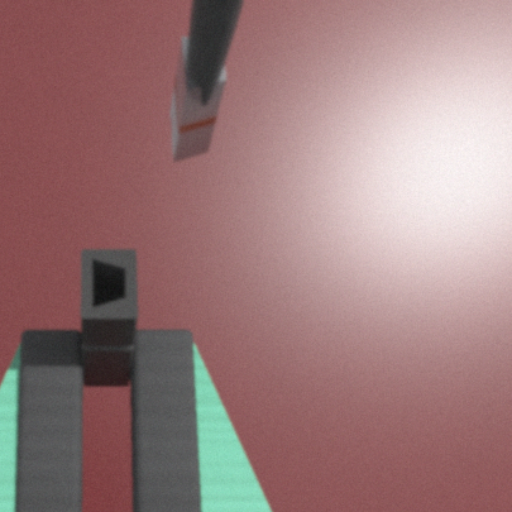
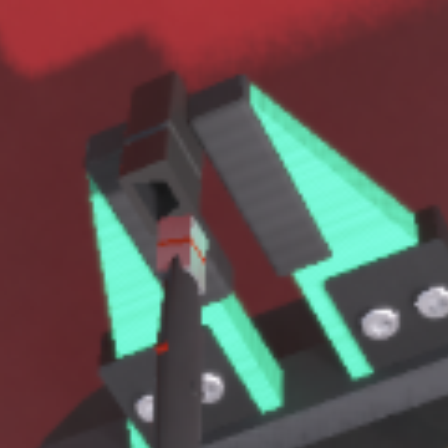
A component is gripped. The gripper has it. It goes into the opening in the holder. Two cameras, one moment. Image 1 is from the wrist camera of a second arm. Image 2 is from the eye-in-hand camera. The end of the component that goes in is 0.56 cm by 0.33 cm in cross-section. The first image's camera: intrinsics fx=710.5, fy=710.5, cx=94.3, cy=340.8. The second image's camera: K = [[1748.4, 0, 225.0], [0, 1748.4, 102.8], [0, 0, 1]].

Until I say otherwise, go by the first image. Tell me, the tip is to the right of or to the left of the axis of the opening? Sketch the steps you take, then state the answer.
Tip at [188, 138], opening at [109, 283]
Gap along the axis ≈ 18.8 mm
Pushed straight in, it lands at [169, 244]
Its miss has a component of 55.6 px right
Scale that way ≈ 8.64 px/mm
Offset = 55.6 / 8.64 = 6.4 mm
So: right
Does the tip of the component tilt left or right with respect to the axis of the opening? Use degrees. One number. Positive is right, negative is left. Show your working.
Tip at [188, 138]
10 mm back along its center line: [204, 59]
If it were straight, that would be at [204, 55]
The difference has a component of 1.1 px right
At about 12.55 px/mm, that's 1.1 / 12.55 = 0.1 mm
Its back end leans asin(0.1 / 10) = 1° that way, so its tip points left
So: -1
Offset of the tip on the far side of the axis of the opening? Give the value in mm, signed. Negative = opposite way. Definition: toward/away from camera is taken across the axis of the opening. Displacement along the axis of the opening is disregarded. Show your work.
The first image: tip at [188, 138], opening at [109, 283]
The second image: tip at [185, 231], opening at [158, 198]
Let g be the gap along the axis, d the offset away from the first image's camera, and s the offset to the right in the first image
s ≈ 6.4 mm
In the first image it looks 13.7 mm out along the axis: 0.47 g + 0.88 d - 0.07 s = 13.7
In the second image it looks 3.2 mm out along the axis: 0.53 g - 0.76 d - 0.36 s = 3.2
Solving: g = 18.9 mm, d = 6.0 mm
So: 6.0
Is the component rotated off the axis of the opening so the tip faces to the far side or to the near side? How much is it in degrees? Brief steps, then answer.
Tip at [188, 138]
10 mm back along its center line: [204, 59]
If it were straight, that would be at [204, 55]
The difference has a component of 3.5 px to the near side
At about 9.41 px/mm, that's 3.5 / 9.41 = 0.4 mm
Its back end leans asin(0.4 / 10) = 2° that way, so its tip points to the far side
So: far side, 2 degrees
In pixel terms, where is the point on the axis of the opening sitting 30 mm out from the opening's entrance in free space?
[116, 94]
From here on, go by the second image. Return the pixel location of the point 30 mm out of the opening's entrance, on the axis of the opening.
[140, 352]
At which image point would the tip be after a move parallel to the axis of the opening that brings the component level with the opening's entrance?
[193, 142]
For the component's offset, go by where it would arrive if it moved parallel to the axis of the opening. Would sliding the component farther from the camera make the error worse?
No
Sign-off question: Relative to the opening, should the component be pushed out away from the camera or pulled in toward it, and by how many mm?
Out away from the camera, 8.1 mm
